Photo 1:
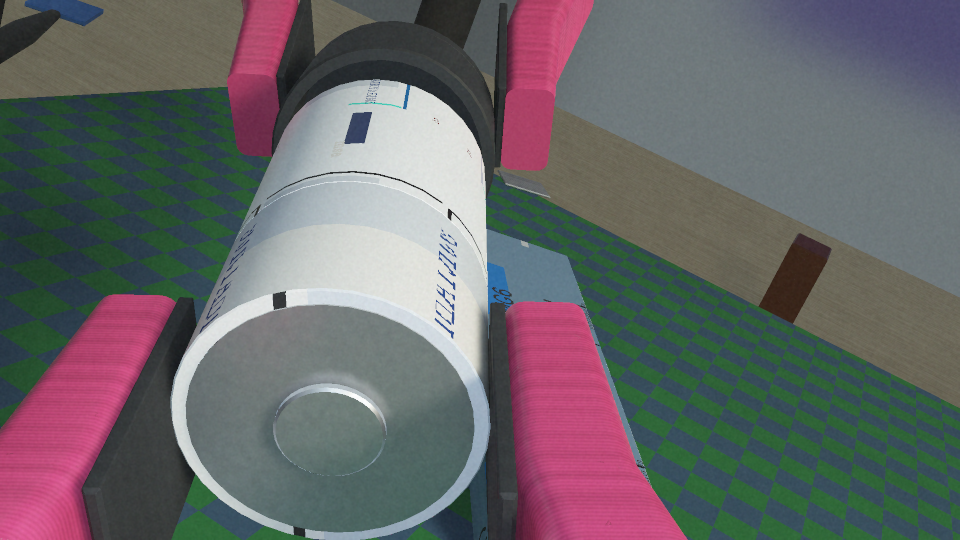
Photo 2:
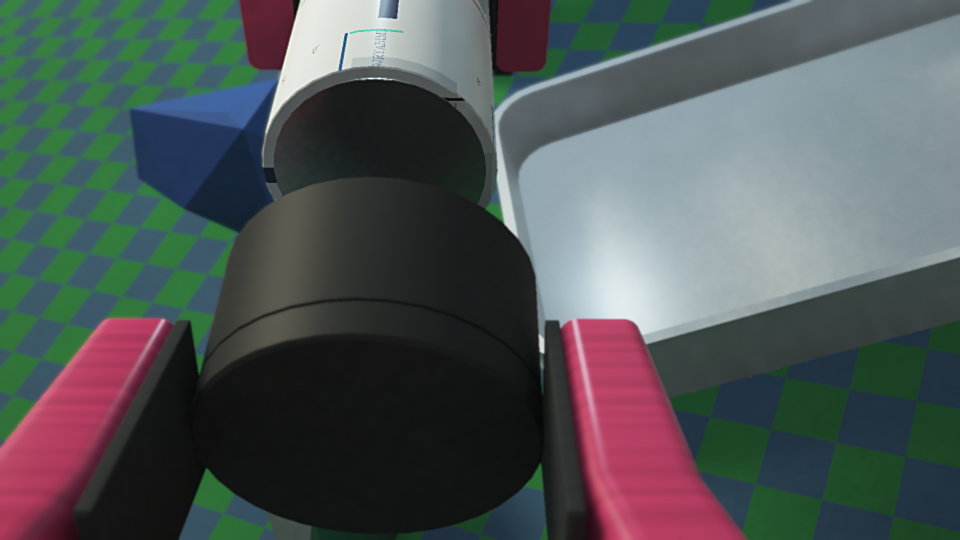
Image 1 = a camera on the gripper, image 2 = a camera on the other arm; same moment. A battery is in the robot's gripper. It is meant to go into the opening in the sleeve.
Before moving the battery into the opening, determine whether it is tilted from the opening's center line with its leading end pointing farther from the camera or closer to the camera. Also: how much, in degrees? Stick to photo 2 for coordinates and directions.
6° closer
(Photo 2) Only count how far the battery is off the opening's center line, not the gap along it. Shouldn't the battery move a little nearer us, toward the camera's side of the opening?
No
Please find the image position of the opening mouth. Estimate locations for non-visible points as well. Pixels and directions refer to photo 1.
(383, 158)
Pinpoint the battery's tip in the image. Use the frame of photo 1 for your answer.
(380, 179)
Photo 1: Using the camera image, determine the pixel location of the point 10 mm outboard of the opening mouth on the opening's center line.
(377, 177)
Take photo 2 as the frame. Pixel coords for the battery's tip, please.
(380, 171)
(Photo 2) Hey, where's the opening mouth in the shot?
(383, 290)
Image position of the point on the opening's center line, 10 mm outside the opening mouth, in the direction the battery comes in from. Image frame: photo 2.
(388, 236)
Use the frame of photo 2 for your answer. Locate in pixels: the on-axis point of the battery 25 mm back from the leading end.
(389, 80)
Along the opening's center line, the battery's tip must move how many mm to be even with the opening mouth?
19.8 mm
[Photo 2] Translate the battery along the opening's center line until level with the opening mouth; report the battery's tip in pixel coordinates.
(369, 274)
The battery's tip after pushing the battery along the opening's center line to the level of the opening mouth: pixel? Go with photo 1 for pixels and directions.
(391, 142)
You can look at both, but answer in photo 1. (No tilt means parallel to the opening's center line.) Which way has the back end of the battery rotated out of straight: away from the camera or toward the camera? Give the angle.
Away from the camera, 5°
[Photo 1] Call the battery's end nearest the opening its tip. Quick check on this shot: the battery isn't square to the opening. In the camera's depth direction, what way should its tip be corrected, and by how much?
Away from the camera, 5°
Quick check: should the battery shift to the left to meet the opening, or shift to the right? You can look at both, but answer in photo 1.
It should shift to the left.
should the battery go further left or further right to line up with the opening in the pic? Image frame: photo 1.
further left
